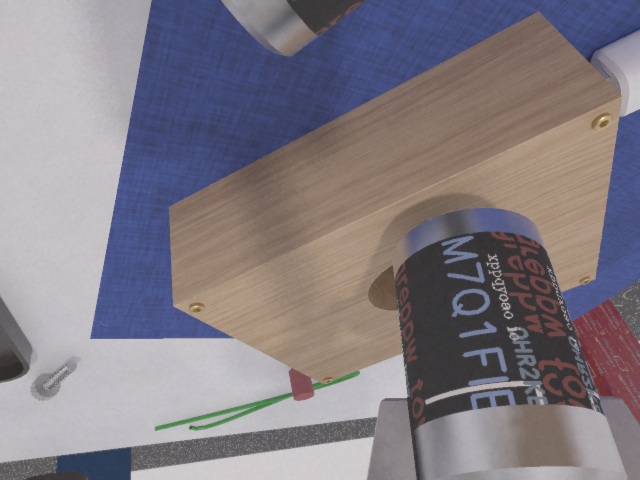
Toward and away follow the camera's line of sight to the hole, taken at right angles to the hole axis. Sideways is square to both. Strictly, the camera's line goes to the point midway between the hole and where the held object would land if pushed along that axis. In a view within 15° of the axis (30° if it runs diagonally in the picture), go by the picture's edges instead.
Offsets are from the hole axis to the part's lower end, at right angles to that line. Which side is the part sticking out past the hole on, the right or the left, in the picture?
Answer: right

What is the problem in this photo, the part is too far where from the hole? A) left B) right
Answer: B

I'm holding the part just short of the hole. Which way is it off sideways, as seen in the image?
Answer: Right.

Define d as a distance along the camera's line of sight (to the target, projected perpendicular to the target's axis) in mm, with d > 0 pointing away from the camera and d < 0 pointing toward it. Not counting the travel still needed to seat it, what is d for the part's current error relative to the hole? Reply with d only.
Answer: -40.2

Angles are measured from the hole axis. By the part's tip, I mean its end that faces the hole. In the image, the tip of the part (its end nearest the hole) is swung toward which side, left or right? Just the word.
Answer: right

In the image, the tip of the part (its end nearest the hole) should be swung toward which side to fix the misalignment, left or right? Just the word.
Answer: left

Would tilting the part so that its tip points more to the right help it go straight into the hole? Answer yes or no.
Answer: no

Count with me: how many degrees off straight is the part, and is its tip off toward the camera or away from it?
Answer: 5 degrees, away from the camera.
